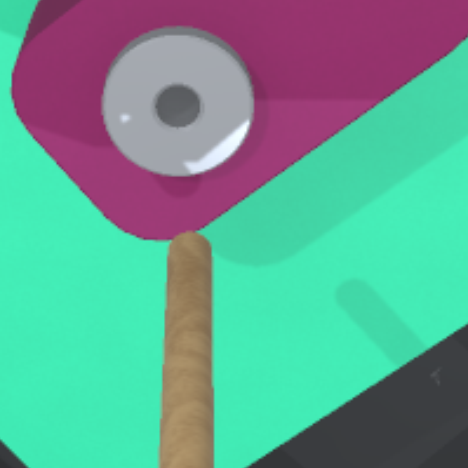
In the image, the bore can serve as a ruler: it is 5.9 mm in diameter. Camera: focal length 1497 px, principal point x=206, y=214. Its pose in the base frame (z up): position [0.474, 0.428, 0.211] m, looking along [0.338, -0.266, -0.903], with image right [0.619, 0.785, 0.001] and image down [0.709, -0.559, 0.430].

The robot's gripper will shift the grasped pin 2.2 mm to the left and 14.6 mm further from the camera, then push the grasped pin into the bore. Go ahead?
Not yet. That move goes the wrong way. Tilt the grasped pin's back end 3° nearer to the camera, pivoting on its tip. Move the grasped pin 2.2 mm to the left and 14.6 mm nearer to the camera. Then slide it straight in.
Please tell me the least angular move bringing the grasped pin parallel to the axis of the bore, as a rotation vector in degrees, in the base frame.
[-2, -2, 0]
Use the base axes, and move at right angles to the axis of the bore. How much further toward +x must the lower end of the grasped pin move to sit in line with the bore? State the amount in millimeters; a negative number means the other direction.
-12.5
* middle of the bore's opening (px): x=177, y=108
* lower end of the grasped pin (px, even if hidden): x=190, y=249
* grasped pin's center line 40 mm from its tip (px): x=186, y=438
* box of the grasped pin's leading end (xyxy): [172, 233, 207, 264]
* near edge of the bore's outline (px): x=178, y=87
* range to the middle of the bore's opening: 19.7 cm
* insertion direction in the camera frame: [0.00, -0.43, 0.90]
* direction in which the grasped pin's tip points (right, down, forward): [0.00, -0.48, 0.88]
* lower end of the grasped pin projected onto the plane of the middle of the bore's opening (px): x=190, y=209
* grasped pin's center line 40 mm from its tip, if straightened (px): x=186, y=421
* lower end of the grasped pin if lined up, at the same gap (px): x=176, y=143
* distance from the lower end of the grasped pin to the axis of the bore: 14.8 mm
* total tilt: 3°
